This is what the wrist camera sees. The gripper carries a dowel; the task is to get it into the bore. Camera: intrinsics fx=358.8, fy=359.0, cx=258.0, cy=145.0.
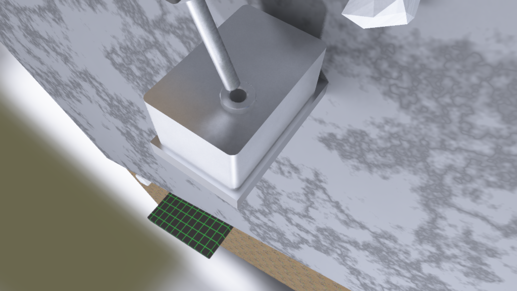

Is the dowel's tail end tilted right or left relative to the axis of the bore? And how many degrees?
left, 19°

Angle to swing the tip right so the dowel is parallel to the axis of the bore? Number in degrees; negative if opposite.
-19

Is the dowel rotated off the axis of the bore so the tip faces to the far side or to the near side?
near side

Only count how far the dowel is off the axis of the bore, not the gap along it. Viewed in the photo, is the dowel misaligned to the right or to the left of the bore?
Left

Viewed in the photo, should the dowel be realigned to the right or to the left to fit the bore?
Right

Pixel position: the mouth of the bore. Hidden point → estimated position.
(238, 94)

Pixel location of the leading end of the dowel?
(233, 86)

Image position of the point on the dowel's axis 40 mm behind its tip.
(198, 8)

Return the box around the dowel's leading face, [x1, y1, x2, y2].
[227, 83, 239, 90]

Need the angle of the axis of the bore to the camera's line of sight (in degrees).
38°

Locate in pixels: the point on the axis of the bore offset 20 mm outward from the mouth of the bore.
(237, 66)

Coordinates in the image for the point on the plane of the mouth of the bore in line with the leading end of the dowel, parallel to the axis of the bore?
(233, 93)
